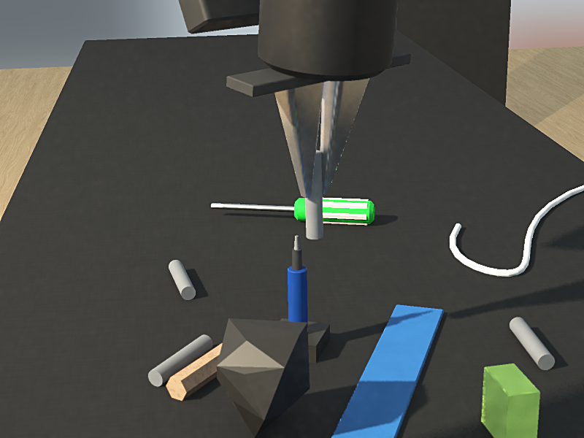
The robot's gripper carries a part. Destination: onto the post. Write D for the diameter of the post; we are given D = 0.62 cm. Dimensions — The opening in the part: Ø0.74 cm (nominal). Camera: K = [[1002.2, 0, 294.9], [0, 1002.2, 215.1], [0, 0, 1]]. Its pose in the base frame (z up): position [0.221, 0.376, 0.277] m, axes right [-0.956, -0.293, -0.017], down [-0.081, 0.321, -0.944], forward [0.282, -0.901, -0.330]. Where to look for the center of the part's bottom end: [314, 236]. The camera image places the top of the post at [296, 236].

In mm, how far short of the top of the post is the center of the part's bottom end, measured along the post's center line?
0.3 mm
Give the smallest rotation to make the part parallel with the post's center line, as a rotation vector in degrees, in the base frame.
[1, -1, 0]
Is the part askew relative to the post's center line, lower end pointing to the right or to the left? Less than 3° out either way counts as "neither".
neither
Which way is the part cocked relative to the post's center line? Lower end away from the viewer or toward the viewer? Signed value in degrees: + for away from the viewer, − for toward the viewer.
+1
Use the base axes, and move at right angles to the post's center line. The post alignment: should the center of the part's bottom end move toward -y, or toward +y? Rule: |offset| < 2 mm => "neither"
neither
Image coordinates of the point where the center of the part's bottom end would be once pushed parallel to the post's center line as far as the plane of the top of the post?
[314, 237]
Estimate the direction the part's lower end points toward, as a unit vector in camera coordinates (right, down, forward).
[0.03, 0.94, 0.35]
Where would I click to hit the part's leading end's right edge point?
[323, 236]
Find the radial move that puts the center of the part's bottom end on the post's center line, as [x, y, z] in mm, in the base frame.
[10.9, 0.7, 0.0]
